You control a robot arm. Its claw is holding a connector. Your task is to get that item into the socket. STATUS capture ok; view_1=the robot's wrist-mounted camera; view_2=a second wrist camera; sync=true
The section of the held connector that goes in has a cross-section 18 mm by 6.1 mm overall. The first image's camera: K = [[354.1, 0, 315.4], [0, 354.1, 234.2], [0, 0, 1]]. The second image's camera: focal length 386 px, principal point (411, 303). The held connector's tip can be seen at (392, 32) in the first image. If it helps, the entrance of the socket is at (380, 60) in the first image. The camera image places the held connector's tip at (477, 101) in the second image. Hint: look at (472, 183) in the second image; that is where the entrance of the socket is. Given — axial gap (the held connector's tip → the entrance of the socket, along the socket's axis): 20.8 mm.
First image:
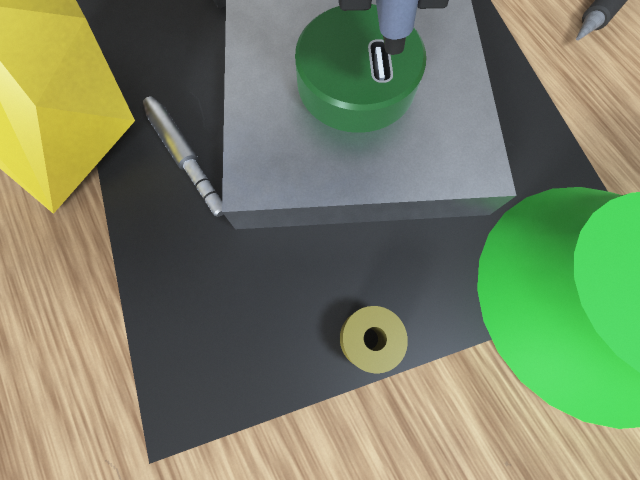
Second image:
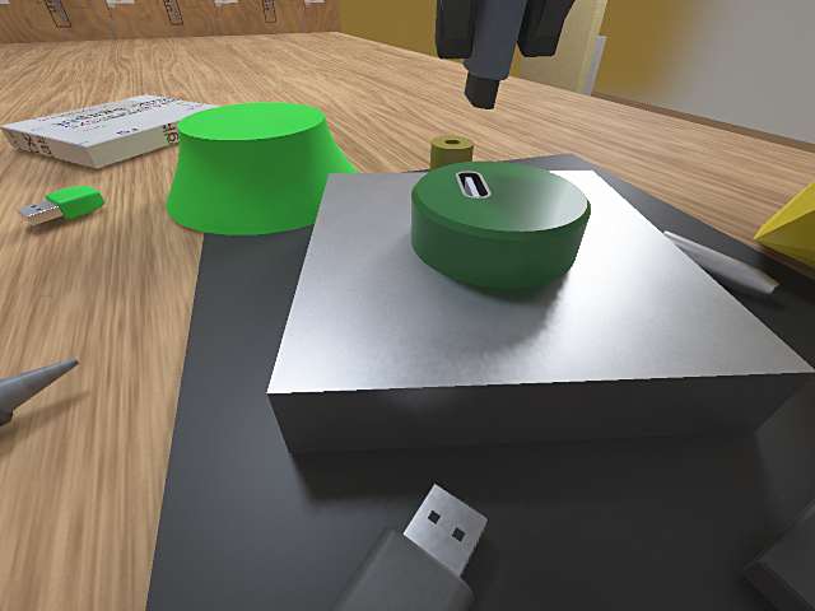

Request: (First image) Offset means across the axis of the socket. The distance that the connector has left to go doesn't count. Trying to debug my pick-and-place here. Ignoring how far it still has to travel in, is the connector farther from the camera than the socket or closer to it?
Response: Closer

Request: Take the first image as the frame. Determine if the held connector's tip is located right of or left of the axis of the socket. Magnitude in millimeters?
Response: 1.7 mm right

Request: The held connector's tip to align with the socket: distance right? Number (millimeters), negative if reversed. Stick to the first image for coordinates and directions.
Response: -1.7

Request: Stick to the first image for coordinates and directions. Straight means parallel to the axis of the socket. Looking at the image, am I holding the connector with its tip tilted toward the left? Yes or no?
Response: No

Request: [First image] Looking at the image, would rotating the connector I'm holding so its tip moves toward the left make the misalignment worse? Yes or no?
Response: No

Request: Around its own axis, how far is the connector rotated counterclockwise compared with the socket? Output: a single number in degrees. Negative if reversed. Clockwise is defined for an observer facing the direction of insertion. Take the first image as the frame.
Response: 0

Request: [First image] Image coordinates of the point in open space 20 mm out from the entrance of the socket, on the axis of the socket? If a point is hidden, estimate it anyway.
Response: (390, 15)

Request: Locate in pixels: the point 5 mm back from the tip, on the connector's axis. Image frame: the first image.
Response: (393, 19)

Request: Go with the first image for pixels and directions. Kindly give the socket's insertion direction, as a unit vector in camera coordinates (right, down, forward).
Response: [0.01, 0.28, 0.96]

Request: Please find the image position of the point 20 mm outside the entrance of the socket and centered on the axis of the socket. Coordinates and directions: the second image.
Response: (480, 111)

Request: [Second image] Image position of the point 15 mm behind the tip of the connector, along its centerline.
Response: (491, 37)

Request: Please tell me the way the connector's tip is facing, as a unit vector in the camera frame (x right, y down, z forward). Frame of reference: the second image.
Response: [-0.12, 0.77, 0.63]

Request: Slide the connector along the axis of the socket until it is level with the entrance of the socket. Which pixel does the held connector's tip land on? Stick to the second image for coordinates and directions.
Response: (469, 173)

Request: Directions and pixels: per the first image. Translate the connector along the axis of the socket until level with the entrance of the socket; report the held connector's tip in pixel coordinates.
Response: (381, 77)
